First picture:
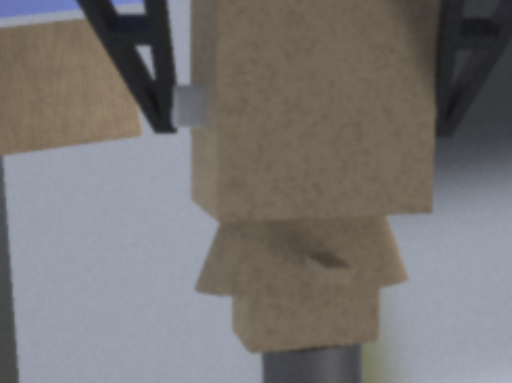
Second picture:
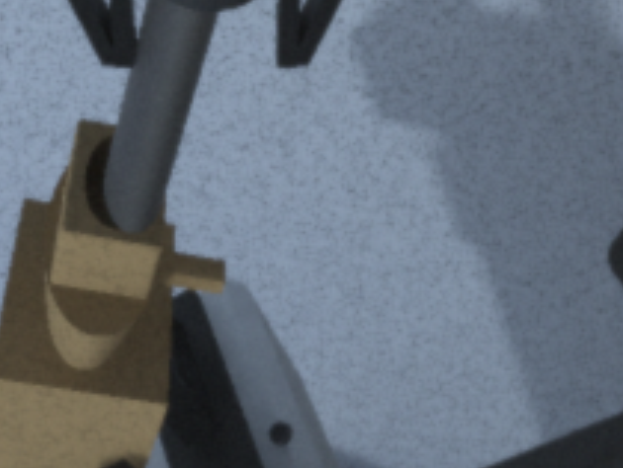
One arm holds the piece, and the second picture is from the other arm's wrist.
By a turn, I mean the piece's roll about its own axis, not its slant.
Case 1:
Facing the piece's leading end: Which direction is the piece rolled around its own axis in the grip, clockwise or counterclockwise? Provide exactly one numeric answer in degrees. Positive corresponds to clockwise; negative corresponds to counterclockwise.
18

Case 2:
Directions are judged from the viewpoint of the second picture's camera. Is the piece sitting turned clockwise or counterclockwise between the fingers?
Clockwise
